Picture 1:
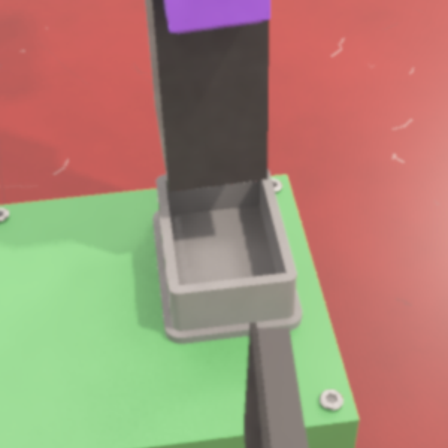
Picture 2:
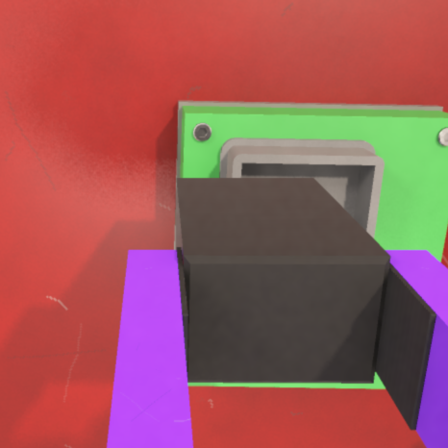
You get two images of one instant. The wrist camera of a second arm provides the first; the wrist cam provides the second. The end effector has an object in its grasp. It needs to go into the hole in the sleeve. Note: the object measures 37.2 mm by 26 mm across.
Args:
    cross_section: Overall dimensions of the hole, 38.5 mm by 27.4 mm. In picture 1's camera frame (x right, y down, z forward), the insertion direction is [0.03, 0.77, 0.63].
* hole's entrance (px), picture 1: (222, 224)
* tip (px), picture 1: (208, 143)
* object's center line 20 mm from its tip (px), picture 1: (205, 85)
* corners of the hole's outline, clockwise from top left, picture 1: (165, 180), (260, 170), (286, 273), (178, 285)
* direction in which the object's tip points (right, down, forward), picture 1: [0.04, 0.78, 0.63]
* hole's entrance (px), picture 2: (304, 210)
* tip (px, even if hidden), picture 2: (242, 223)
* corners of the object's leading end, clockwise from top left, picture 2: (180, 181), (308, 181), (301, 263), (179, 263)
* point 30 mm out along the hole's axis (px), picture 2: (328, 240)
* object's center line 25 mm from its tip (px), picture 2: (253, 251)
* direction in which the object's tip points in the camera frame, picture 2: [0.01, -0.37, 0.93]
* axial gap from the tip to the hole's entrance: 11.9 mm
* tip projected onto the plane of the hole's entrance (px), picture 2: (237, 212)
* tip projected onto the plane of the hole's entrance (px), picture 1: (209, 175)
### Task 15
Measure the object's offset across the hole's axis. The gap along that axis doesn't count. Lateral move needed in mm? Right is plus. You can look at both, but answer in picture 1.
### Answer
3.2 mm
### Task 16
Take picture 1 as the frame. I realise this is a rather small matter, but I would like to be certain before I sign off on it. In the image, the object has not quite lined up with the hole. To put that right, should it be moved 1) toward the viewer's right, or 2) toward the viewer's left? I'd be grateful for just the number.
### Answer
1
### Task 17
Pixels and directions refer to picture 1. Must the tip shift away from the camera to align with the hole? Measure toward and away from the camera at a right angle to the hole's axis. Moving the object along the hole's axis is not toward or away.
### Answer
no
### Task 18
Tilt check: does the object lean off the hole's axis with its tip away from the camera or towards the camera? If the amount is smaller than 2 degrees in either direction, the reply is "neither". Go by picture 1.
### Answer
neither
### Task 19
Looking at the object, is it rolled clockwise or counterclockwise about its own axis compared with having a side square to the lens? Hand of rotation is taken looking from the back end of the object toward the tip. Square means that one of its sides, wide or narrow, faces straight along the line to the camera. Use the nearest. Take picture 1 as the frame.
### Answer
counterclockwise
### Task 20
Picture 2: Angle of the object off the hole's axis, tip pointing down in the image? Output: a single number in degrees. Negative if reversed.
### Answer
0
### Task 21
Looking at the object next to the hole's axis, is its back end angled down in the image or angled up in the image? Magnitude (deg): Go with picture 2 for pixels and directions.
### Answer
0 degrees
